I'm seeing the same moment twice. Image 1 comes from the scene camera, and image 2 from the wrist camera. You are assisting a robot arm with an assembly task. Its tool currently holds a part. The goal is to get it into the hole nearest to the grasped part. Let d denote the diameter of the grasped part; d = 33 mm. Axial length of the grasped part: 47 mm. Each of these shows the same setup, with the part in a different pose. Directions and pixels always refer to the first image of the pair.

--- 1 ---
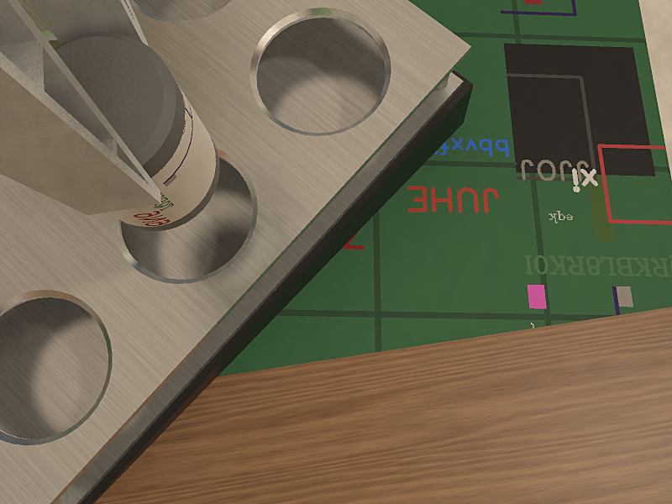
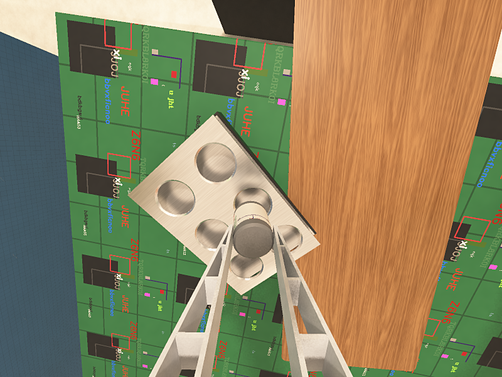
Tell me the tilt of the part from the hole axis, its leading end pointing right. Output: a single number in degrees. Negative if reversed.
0
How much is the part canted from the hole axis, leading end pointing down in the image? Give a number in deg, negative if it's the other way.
-3
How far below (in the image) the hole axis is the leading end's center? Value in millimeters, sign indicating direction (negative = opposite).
-3
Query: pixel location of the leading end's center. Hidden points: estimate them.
(160, 172)

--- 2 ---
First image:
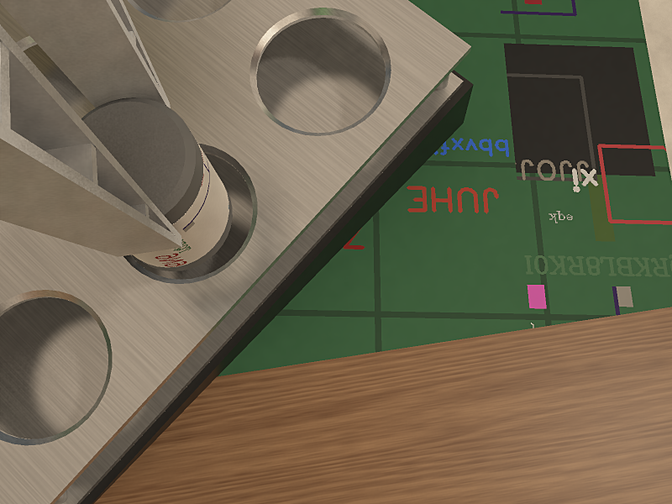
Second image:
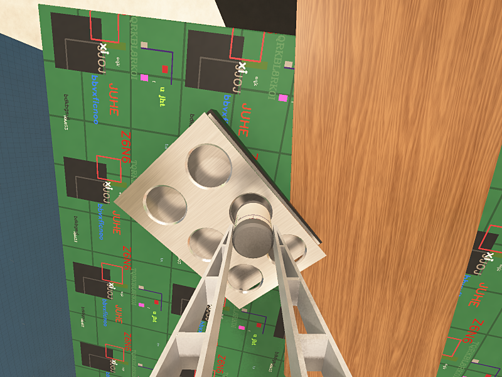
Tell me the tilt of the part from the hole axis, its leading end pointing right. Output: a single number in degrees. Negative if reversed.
0
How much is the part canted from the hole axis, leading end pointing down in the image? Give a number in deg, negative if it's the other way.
0
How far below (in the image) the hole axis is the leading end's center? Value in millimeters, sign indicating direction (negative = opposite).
+3
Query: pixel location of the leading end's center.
(178, 218)

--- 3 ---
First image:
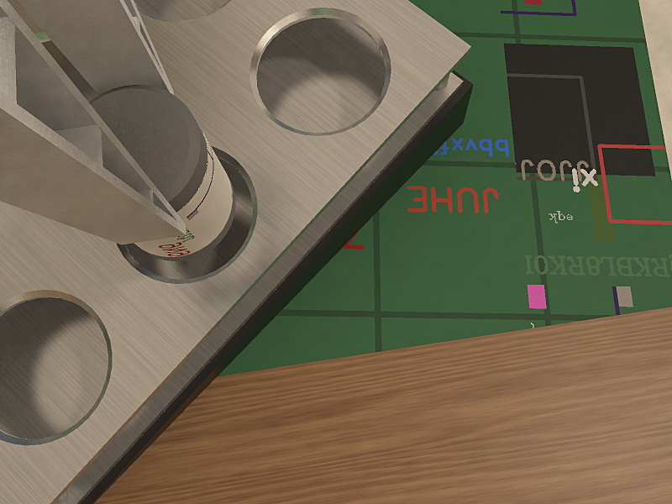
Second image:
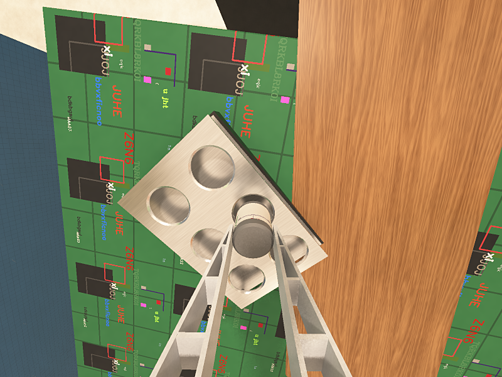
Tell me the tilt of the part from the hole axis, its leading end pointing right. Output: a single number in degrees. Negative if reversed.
0
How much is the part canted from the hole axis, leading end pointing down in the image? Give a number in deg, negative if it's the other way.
0
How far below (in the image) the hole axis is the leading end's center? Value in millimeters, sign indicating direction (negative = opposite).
0
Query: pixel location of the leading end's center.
(181, 208)
